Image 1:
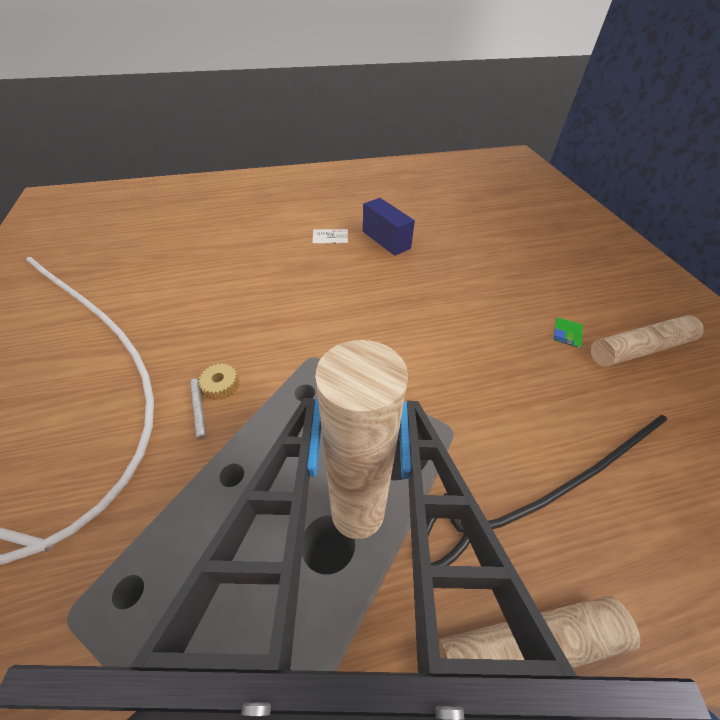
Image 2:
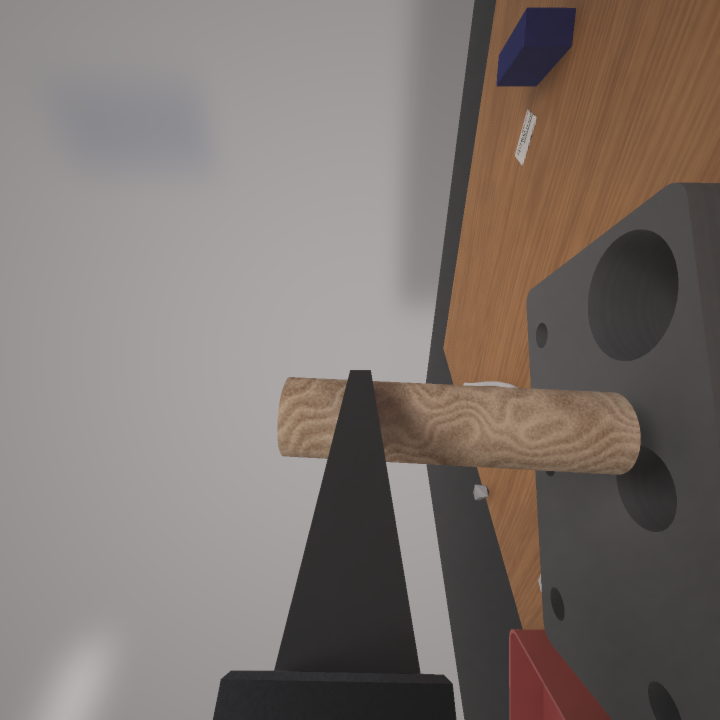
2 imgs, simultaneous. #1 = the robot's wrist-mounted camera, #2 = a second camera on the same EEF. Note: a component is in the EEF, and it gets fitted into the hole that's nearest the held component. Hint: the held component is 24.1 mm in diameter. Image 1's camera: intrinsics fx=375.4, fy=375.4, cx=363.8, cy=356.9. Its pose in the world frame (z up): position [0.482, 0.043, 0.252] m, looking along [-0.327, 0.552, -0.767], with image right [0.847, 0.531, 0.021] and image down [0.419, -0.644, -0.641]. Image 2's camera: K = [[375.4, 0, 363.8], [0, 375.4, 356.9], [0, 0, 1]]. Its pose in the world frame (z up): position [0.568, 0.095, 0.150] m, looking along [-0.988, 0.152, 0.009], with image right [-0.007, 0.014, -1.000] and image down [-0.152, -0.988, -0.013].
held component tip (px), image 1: (357, 510)
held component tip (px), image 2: (612, 432)
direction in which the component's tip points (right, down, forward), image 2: [1.00, 0.05, -0.03]
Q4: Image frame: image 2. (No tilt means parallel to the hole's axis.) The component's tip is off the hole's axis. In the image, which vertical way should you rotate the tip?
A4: Up
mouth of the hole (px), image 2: (643, 487)
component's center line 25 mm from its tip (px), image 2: (527, 428)
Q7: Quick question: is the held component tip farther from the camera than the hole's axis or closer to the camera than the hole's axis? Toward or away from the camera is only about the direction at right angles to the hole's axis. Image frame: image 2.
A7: closer
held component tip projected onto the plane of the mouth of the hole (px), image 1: (357, 518)
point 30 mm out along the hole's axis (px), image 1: (324, 524)
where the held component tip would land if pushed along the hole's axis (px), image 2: (651, 433)
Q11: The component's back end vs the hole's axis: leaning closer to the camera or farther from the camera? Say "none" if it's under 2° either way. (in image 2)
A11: none
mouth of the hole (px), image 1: (328, 543)
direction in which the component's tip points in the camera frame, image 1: [-0.02, 0.67, 0.74]
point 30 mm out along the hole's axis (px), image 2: (544, 485)
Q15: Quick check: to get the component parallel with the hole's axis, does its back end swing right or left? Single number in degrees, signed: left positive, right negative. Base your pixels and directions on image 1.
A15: 0
